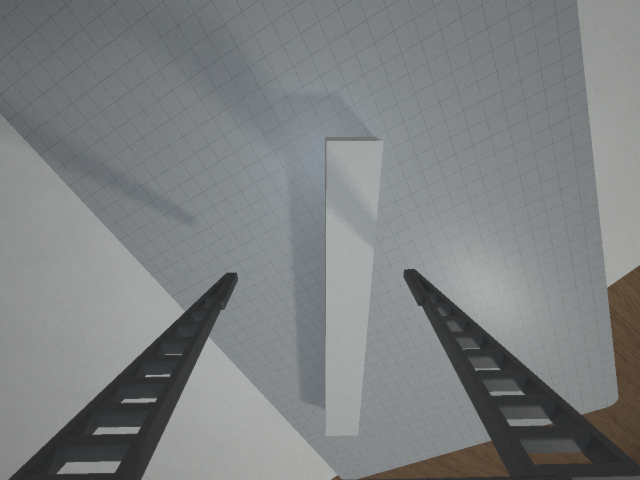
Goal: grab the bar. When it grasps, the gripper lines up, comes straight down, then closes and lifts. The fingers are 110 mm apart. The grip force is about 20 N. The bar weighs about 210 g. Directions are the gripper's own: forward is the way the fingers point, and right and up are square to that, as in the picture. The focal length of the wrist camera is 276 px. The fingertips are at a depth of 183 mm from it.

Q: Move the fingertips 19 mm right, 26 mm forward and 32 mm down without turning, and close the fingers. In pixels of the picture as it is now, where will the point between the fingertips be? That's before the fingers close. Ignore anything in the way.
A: (345, 291)

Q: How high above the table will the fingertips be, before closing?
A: 8 mm

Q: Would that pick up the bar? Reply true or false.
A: true

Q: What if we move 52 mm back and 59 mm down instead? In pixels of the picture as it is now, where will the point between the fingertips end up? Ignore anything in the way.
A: (323, 408)

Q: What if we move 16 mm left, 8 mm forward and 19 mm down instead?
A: (299, 291)

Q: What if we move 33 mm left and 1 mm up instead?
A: (270, 274)

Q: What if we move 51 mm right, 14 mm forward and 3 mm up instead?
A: (393, 259)

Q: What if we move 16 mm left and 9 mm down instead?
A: (297, 286)

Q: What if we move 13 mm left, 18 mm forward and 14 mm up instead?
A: (301, 244)

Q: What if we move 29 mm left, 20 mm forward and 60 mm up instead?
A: (273, 178)
